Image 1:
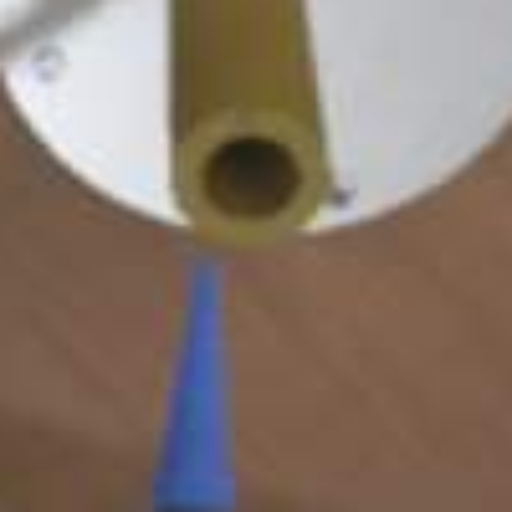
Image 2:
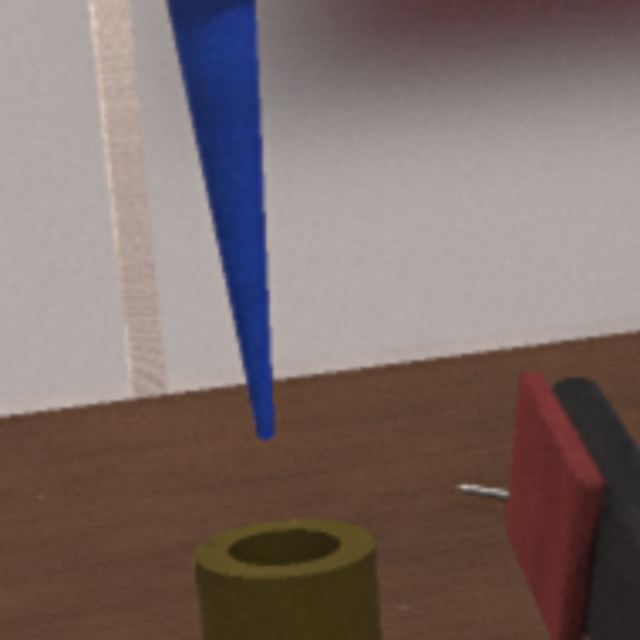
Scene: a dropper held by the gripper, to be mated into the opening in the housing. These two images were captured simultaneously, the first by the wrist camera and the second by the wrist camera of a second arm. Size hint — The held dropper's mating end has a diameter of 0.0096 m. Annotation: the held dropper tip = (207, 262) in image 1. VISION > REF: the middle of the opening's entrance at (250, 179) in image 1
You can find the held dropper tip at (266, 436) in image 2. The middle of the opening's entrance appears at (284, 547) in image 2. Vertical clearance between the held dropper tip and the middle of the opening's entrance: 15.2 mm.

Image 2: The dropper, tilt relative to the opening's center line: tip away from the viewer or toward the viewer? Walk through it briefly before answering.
If it were straight, the dropper would be seen about 76° from end-on
It's seen about 73° from end-on
Its rear end leans 76 - 73 = 3° toward the viewer, so its tip points away from the viewer
Final answer: Away
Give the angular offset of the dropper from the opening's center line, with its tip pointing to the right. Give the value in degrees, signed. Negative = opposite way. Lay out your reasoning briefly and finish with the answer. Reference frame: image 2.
Tip at (266, 436)
30 mm back along its center line: (232, 168)
If it were straight, that would be at (243, 165)
The difference has a component of 11.0 px to the left
At about 9.41 px/mm, that's 11.0 / 9.41 = 1.2 mm
Its rear end leans asin(1.2 / 30) = 2° that way, so its tip points to the right
Final answer: 2
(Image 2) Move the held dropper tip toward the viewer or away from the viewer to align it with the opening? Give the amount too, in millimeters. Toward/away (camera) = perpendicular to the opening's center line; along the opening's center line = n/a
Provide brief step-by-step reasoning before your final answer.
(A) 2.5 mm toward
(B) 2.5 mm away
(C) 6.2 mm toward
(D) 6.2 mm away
Image 2: tip at (266, 436), opening at (284, 547)
Image 1: tip at (207, 262), opening at (250, 179)
Let g be the gap along the axis, d the offset away from image 2's camera, and s the offset to the right in image 2
s ≈ -1.0 mm
In image 2 it looks 12.4 mm out along the axis: 0.95 g + 0.31 d = 12.4
In image 1 it looks -6.1 mm across the axis (right is positive): 0.92 d + 0.39 s = -6.1
Solving: g = 15.1 mm, d = -6.2 mm
Final answer: D
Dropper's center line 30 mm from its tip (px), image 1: (197, 424)
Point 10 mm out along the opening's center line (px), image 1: (253, 224)
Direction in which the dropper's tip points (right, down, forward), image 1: [0.06, -0.61, 0.79]
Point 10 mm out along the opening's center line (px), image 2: (277, 465)
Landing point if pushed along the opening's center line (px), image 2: (277, 564)
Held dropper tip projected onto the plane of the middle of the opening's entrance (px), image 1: (204, 193)
